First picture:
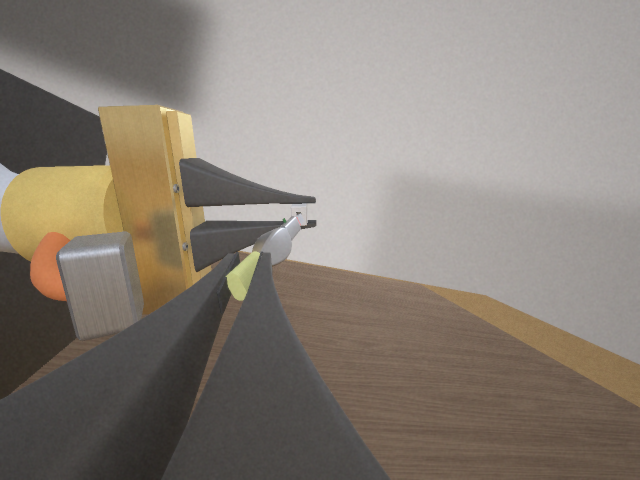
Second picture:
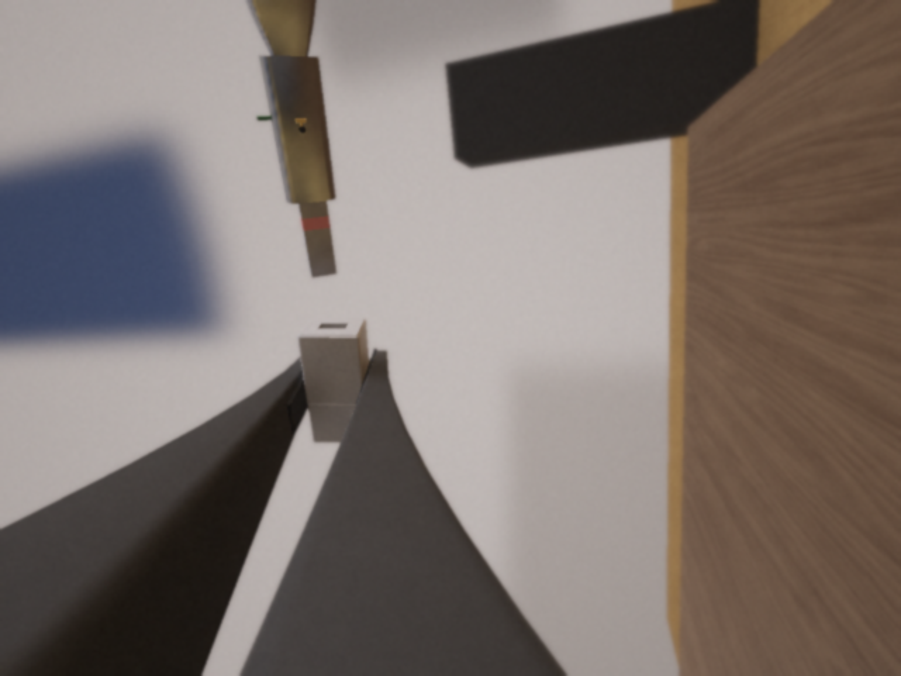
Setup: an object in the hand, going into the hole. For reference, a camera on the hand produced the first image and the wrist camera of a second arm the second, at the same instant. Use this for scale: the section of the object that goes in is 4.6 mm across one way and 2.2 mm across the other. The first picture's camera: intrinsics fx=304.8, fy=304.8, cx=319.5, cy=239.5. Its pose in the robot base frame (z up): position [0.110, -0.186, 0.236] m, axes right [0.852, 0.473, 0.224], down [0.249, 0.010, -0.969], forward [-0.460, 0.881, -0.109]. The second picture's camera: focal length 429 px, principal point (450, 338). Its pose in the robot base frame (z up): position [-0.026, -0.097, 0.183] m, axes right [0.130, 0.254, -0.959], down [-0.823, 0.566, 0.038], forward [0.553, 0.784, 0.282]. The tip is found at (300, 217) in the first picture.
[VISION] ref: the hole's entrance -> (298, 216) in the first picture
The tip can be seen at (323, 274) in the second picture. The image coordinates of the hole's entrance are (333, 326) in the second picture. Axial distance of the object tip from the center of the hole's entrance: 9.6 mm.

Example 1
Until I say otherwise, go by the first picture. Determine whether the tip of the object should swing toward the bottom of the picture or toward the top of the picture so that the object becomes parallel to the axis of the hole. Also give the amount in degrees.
1° down

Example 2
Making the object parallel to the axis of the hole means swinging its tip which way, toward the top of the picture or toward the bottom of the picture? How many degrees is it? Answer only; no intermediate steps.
1° down
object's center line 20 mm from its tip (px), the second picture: (305, 157)

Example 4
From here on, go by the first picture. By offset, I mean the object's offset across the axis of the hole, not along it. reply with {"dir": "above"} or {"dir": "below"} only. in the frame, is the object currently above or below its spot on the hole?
{"dir": "above"}
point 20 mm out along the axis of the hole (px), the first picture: (296, 224)

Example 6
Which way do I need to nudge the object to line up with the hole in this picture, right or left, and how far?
Left, 1.6 mm
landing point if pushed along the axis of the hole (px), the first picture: (301, 214)
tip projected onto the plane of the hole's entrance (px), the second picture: (329, 322)
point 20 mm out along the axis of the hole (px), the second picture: (320, 217)

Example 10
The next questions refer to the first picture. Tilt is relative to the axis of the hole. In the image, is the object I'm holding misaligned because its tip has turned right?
Yes

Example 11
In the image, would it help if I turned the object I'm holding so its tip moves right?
No
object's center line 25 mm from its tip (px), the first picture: (289, 229)

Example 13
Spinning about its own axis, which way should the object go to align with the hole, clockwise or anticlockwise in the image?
It should go clockwise.

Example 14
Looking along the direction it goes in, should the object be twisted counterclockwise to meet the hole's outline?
No.

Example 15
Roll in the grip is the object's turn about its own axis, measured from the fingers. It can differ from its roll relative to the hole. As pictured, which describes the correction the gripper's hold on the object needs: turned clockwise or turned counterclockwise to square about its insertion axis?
It needs to be turned clockwise.

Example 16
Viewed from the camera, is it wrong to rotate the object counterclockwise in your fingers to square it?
Yes

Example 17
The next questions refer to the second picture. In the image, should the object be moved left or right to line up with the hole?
Right

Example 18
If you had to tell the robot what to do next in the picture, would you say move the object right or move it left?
I'd say move it right.

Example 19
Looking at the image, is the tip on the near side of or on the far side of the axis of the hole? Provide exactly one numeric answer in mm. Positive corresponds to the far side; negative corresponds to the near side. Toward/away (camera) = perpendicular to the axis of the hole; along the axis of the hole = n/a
1.8
